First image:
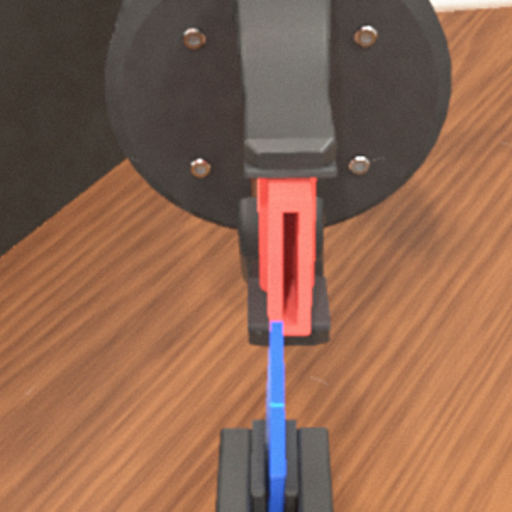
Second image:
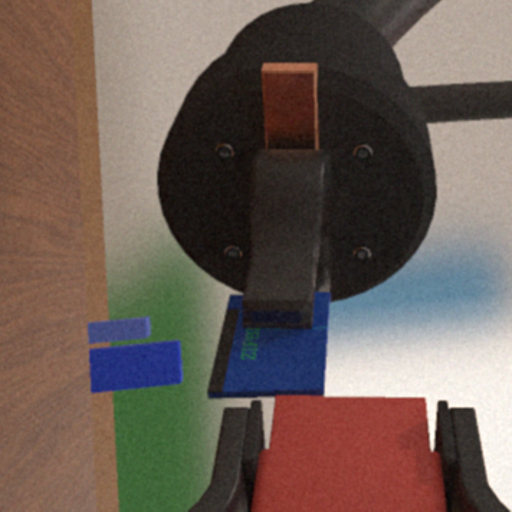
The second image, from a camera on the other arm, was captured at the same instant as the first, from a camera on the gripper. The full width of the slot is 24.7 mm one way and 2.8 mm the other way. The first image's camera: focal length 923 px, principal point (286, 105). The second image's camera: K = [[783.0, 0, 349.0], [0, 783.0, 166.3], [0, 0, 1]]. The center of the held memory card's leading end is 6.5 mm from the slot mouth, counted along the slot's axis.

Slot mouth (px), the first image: (290, 270)
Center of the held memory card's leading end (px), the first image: (273, 373)
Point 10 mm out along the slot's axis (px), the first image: (292, 309)
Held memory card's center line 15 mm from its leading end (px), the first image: (274, 440)
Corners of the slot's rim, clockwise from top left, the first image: (282, 212), (299, 211), (297, 325), (282, 325)
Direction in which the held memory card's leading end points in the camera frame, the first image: [-0.02, -0.47, 0.88]
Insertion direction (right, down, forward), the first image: [-0.04, -0.47, 0.88]
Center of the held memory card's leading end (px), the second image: (265, 394)
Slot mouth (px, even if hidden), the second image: (350, 409)
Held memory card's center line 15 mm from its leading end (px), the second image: (272, 344)
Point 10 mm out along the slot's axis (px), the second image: (351, 372)
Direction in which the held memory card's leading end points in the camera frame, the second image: [-0.01, 0.49, -0.87]
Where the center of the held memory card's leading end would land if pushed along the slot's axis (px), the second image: (262, 419)
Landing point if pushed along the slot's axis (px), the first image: (272, 347)
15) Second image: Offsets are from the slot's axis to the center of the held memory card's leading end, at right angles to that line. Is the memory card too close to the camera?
No.
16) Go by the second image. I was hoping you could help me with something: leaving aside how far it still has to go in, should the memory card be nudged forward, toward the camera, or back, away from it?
forward
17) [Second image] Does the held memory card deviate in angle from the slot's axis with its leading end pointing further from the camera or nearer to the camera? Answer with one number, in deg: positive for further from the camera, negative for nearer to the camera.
-1
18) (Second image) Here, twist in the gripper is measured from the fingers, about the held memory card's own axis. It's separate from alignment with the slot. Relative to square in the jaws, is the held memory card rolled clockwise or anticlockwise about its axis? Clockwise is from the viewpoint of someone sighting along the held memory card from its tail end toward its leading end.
Clockwise
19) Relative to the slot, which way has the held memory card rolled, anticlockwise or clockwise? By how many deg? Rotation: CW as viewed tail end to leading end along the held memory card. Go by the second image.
3° clockwise
